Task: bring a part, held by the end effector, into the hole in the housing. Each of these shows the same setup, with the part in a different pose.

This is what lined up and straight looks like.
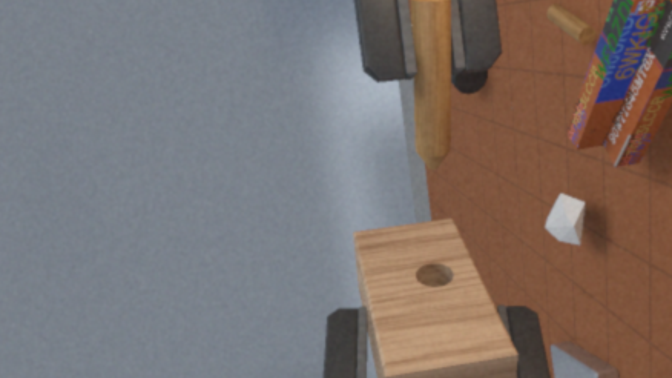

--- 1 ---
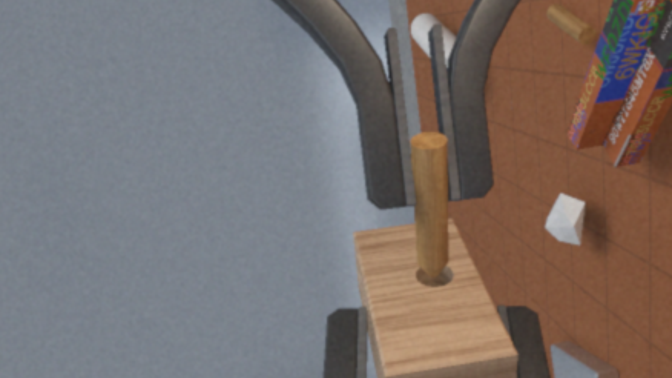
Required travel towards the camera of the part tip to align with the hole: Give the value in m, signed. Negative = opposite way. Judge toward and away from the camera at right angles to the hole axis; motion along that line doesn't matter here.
-0.0022

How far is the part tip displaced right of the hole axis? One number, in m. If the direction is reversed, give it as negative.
-0.0003
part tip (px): [433, 274]
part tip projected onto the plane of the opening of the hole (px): [433, 282]

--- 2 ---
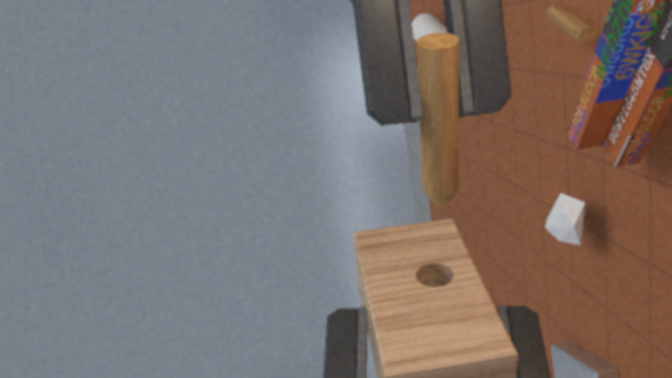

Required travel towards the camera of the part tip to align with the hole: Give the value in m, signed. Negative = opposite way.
-0.0058

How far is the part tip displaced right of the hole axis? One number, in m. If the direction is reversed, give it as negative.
0.0012
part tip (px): [440, 204]
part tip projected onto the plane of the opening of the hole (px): [441, 294]

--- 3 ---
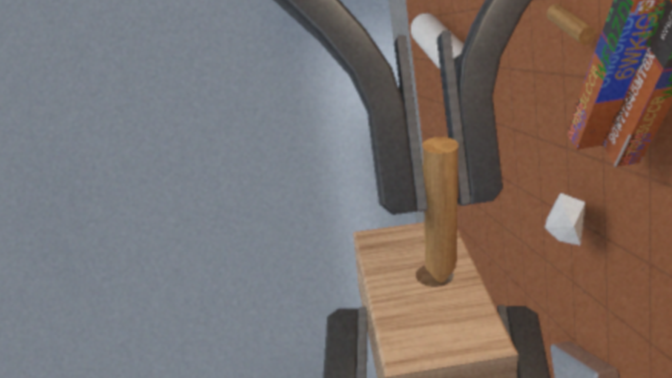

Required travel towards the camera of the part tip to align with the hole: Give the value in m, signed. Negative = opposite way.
-0.0017

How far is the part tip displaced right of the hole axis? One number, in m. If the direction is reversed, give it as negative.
0.0012
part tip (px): [441, 279]
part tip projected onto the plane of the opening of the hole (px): [441, 280]

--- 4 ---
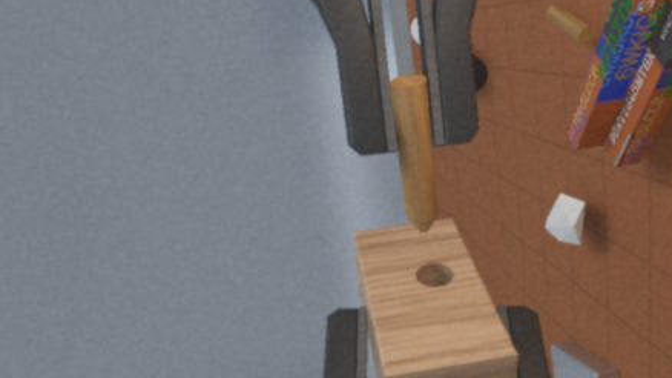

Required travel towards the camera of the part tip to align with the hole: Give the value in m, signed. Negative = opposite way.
-0.0004

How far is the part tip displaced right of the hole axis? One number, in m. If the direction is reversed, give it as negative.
-0.0019
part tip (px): [424, 230]
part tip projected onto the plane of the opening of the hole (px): [425, 276]

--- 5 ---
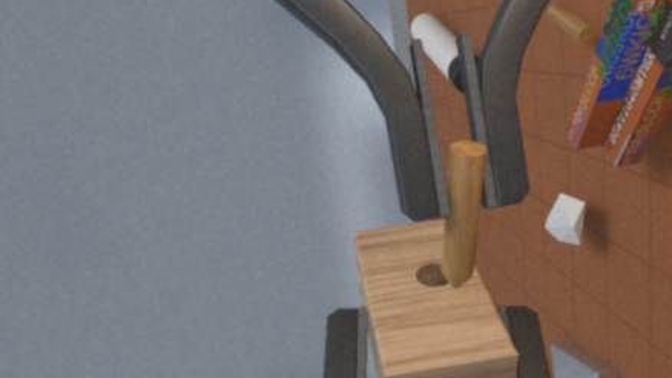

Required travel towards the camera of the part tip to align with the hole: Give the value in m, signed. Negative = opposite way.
-0.0036

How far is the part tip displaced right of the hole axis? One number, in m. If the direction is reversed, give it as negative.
0.0041
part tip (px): [456, 285]
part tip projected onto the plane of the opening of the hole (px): [456, 286]

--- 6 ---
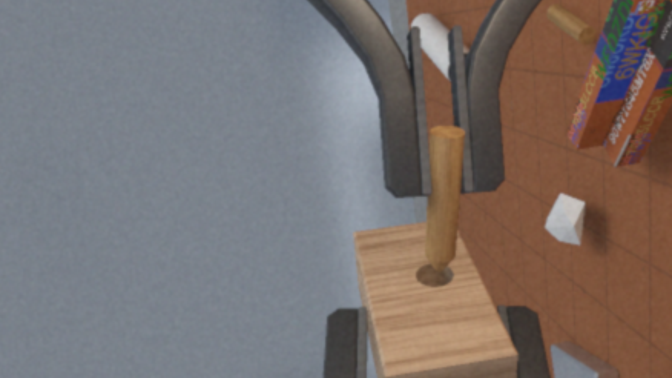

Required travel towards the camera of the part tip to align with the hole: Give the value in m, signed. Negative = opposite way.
0.0015

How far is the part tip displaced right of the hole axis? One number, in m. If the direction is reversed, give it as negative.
0.0009
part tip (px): [439, 269]
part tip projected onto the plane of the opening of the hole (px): [439, 270]

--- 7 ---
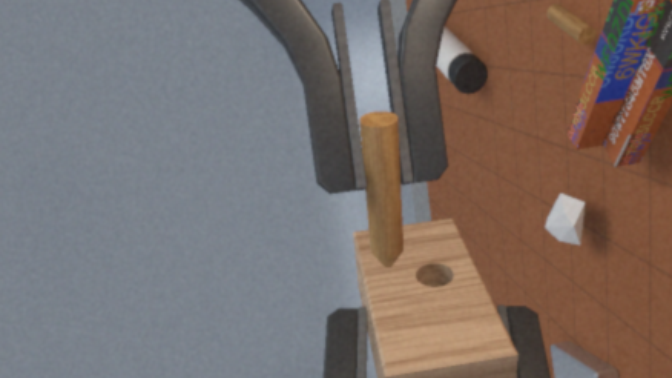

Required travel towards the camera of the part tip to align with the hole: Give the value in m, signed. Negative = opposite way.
-0.0054

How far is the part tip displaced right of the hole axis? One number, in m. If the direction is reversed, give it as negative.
-0.0087
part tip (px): [388, 264]
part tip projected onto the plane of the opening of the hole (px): [390, 294]
